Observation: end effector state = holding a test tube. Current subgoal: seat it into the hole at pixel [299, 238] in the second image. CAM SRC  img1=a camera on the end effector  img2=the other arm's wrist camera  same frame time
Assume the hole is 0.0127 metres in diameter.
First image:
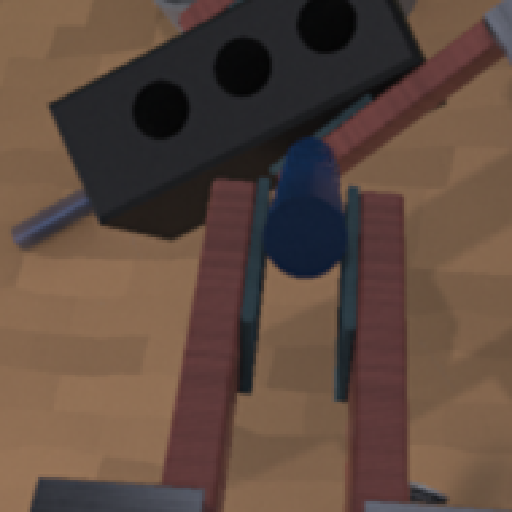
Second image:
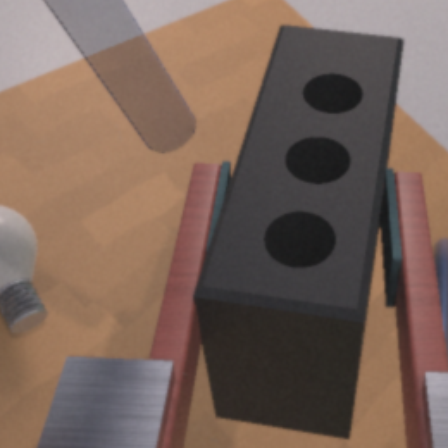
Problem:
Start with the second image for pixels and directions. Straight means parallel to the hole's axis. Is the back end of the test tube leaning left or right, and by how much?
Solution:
Left, 18.2°
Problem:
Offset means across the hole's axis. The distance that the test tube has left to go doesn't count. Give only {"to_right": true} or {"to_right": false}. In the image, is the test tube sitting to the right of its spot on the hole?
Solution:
{"to_right": false}
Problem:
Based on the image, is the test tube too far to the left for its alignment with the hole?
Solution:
Yes
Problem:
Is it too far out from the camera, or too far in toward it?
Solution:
Too far out from the camera, 21.1 mm.
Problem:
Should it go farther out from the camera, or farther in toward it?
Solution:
Farther in toward the camera, 21.1 mm.
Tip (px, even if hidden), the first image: (311, 163)
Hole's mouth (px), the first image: (326, 23)
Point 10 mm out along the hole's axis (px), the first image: (316, 10)
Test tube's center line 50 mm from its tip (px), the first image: (308, 194)
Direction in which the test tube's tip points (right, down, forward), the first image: [-0.02, -0.21, 0.98]
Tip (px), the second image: (172, 133)
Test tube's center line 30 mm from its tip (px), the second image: (87, 5)
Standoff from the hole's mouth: 7.9 mm
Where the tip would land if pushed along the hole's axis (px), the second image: (177, 163)
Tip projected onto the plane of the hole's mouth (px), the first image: (319, 168)
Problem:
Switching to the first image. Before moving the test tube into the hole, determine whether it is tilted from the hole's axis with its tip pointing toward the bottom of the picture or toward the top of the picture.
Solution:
Up
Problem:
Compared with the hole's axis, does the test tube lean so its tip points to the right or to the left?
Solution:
Left
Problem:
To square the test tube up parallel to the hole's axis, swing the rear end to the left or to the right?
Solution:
Left
